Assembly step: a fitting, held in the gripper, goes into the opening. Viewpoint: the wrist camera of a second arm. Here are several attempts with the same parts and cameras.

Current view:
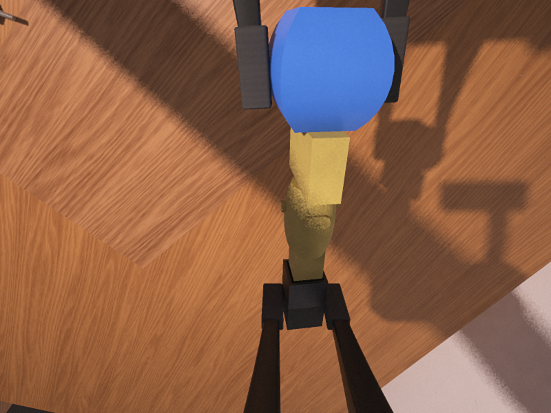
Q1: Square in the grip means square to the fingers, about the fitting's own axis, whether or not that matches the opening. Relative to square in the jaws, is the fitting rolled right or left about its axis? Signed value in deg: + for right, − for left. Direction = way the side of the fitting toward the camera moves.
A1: 9
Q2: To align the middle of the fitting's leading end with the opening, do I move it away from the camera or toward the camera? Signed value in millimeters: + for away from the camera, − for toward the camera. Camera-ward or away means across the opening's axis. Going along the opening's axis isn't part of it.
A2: 0.2
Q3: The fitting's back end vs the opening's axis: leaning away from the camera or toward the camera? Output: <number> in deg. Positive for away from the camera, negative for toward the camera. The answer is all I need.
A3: 0
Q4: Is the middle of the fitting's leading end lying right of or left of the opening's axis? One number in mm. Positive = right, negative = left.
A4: 0.1
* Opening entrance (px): (304, 270)
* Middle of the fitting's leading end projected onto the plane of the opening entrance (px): (304, 270)
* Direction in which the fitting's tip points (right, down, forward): [-0.01, 0.86, 0.51]
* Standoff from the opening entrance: 0.2 mm

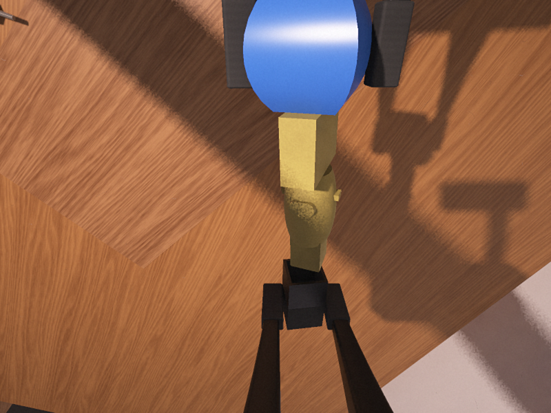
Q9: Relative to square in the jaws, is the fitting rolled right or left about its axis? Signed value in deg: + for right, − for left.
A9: -29
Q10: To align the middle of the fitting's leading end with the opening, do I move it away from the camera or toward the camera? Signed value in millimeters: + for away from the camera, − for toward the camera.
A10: -0.5
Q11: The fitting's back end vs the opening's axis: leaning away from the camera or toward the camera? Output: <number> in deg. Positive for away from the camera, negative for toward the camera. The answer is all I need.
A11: -1
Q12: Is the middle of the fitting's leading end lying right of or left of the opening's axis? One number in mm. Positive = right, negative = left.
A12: 1.5
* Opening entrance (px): (304, 270)
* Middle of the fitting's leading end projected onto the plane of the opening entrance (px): (307, 269)
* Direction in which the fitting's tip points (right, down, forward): [0.04, 0.86, 0.52]
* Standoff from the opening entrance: 6.3 mm

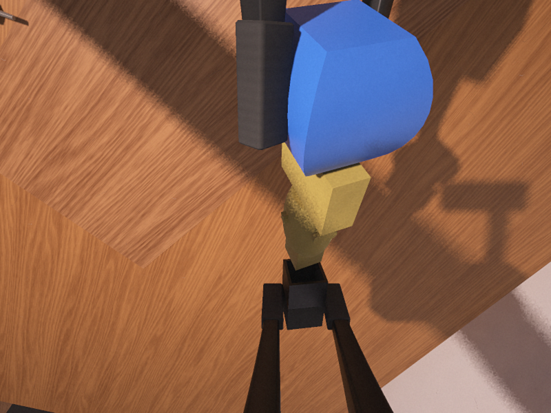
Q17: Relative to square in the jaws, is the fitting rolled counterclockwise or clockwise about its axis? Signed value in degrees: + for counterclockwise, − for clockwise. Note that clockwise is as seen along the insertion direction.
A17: -25
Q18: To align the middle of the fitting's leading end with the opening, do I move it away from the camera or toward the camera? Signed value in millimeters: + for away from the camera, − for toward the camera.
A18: -7.1
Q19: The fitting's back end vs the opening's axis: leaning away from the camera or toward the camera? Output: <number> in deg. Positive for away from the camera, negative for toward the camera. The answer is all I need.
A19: -21
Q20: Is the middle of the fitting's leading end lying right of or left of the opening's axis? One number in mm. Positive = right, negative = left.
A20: -1.6
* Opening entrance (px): (304, 270)
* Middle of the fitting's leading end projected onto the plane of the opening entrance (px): (302, 260)
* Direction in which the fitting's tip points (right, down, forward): [-0.02, 0.62, 0.79]
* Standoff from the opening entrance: 3.7 mm

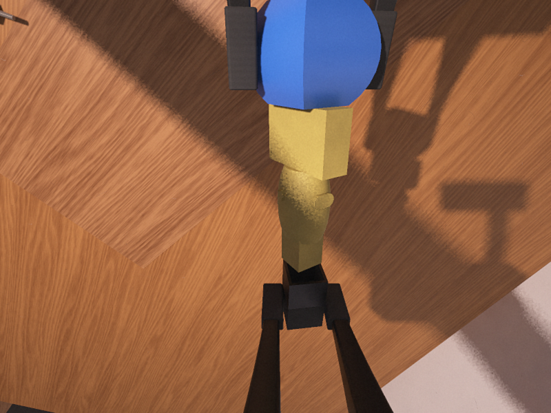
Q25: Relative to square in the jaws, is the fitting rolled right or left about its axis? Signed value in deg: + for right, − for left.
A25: 25
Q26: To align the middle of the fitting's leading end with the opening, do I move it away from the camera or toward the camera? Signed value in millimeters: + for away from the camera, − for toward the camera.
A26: -0.9
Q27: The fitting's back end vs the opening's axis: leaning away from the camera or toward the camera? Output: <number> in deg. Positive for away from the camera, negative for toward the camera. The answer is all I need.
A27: 6
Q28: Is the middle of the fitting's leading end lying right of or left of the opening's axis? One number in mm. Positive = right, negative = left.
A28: -2.0
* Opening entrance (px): (304, 270)
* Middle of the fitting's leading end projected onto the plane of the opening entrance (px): (300, 268)
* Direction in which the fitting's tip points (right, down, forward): [0.01, 0.91, 0.42]
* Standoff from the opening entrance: 4.9 mm

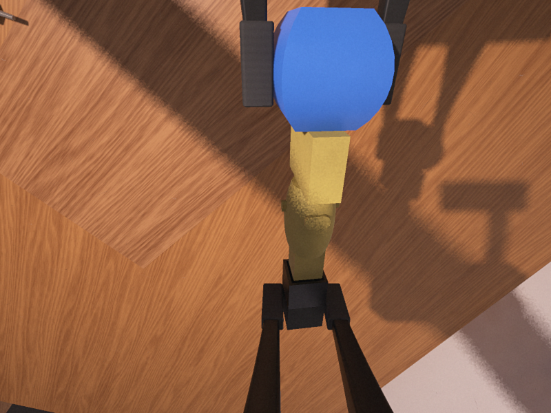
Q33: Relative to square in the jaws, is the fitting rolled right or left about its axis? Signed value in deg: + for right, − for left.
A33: 0
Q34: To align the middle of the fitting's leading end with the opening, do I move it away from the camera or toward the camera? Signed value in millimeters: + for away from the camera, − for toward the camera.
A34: 0.0
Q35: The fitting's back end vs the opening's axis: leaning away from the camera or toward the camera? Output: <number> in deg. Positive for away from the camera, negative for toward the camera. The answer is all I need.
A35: 0
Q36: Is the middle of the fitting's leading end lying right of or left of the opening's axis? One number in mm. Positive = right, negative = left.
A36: 0.0
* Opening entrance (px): (304, 270)
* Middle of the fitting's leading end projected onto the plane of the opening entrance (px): (304, 270)
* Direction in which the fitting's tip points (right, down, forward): [-0.01, 0.86, 0.51]
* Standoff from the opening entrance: 0.2 mm

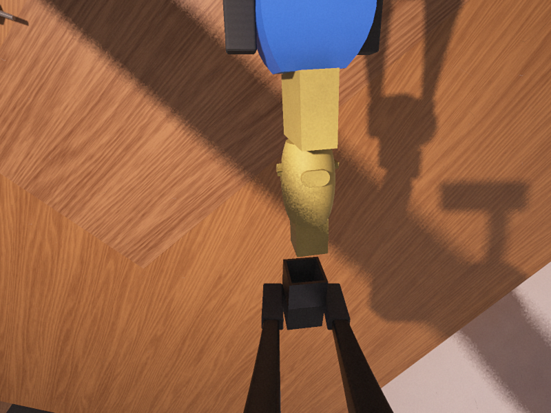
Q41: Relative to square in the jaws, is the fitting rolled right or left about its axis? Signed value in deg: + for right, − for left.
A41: 0
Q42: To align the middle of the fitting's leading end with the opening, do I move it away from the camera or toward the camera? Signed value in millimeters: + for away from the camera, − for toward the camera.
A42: 4.2
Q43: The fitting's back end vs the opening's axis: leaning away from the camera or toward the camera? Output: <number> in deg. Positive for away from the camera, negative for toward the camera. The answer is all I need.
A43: 7
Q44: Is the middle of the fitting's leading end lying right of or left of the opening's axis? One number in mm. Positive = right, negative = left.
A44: 1.0
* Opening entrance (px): (304, 270)
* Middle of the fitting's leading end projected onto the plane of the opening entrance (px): (306, 276)
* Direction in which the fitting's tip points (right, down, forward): [0.06, 0.92, 0.39]
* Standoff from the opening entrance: 17.5 mm

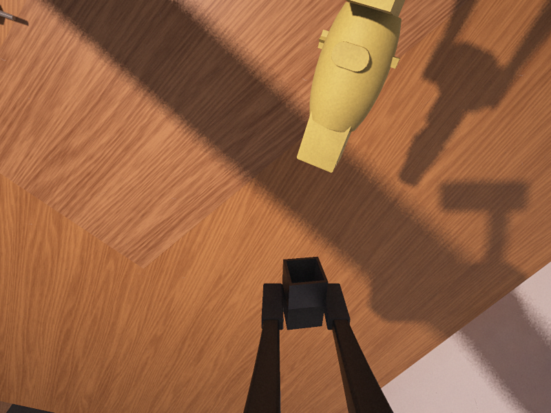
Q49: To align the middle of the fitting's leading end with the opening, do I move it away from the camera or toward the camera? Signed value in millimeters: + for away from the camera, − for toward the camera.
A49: 5.1
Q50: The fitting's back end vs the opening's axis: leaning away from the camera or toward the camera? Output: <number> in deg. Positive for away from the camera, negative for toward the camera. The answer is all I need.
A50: -3
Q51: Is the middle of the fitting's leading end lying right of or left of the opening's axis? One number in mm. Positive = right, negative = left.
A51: 1.9
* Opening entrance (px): (304, 270)
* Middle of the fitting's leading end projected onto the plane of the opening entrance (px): (307, 277)
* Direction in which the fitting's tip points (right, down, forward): [-0.24, 0.79, 0.56]
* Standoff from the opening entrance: 60.5 mm

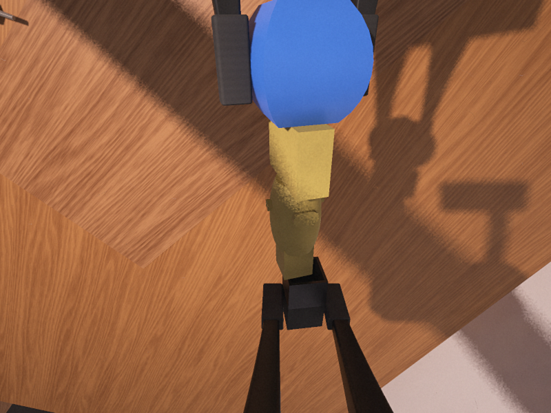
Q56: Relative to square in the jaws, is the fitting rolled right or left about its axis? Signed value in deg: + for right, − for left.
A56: 0
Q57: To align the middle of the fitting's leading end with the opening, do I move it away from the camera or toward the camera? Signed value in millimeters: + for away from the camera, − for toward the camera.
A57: 1.4
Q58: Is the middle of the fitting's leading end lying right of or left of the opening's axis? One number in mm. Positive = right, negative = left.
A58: -5.5
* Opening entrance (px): (304, 270)
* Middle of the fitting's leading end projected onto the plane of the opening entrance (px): (293, 271)
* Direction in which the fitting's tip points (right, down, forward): [0.01, 0.86, 0.51]
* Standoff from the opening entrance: 2.0 mm
